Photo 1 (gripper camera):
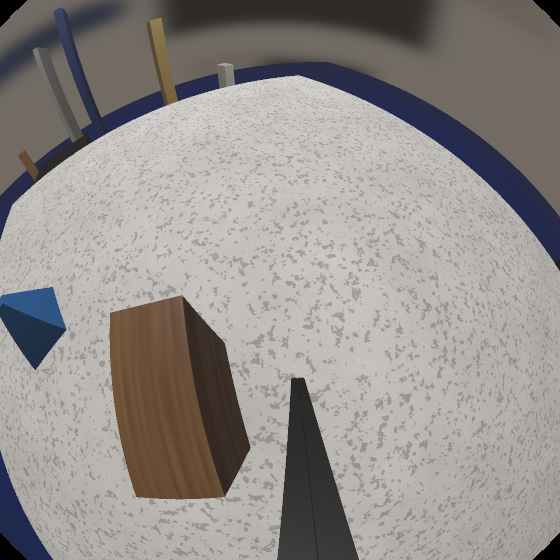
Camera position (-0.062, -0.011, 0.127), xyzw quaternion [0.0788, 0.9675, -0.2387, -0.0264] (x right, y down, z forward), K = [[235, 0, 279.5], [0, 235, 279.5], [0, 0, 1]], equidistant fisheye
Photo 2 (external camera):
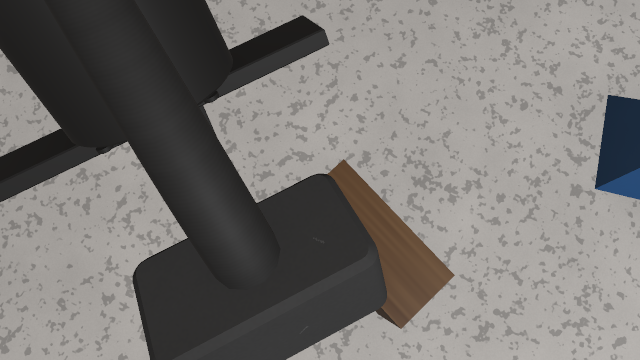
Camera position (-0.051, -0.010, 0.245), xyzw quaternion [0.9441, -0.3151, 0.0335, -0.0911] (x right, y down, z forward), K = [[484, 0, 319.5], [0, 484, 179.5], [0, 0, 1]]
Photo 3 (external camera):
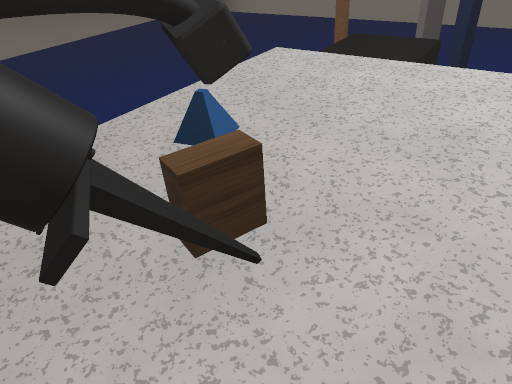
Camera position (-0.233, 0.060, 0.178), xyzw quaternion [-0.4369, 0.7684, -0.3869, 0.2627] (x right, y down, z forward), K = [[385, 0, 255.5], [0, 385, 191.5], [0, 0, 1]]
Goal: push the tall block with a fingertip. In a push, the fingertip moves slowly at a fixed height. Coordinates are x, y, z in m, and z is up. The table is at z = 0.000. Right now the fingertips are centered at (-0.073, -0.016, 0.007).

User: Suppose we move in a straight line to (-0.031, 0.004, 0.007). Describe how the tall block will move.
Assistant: It slides, and turns clockwise by about 30° (seen from above).
